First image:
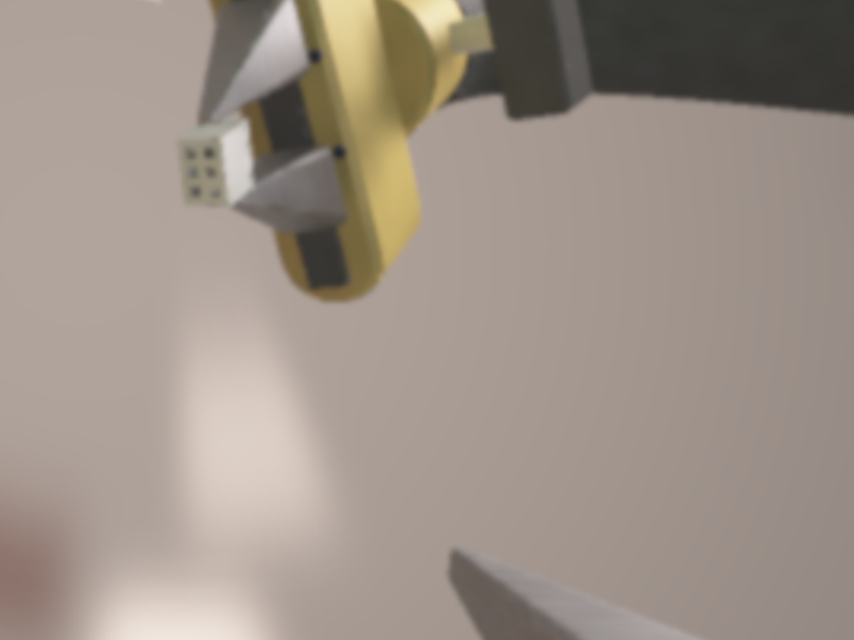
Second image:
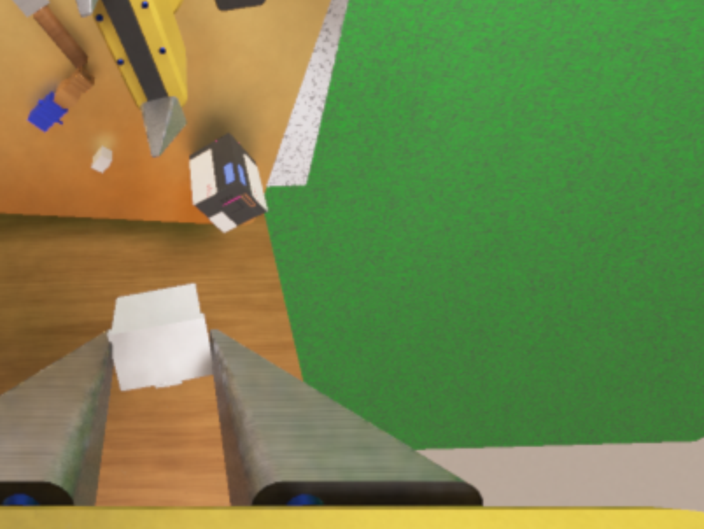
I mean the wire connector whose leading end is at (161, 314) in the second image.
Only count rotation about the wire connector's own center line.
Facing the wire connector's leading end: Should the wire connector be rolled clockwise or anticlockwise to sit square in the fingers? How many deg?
10.9° anticlockwise
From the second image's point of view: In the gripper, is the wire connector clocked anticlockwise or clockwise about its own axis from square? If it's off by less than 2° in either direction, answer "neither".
anticlockwise
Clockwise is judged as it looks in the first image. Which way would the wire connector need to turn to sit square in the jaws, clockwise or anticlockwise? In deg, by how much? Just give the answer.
10.9° anticlockwise
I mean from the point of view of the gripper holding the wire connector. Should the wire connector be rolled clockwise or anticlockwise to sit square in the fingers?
clockwise
